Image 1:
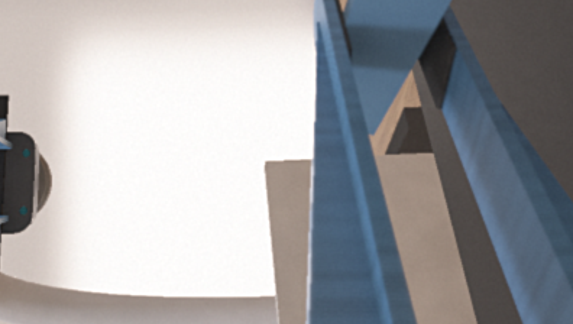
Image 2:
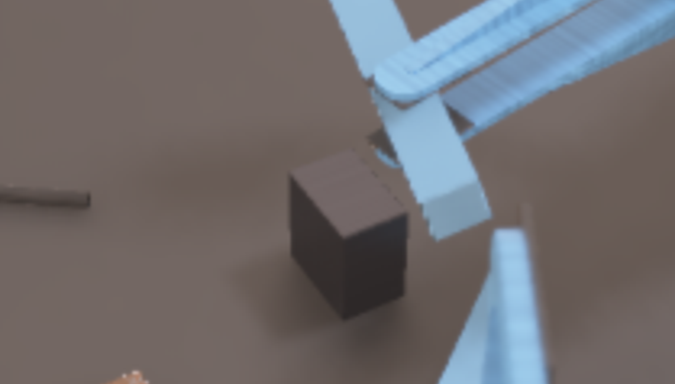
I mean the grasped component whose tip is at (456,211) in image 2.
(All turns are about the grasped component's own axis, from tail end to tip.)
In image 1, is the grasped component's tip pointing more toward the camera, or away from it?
away

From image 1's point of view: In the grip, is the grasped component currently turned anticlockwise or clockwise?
clockwise

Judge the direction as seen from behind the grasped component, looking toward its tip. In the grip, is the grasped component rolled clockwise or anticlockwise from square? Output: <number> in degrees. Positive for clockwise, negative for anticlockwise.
16
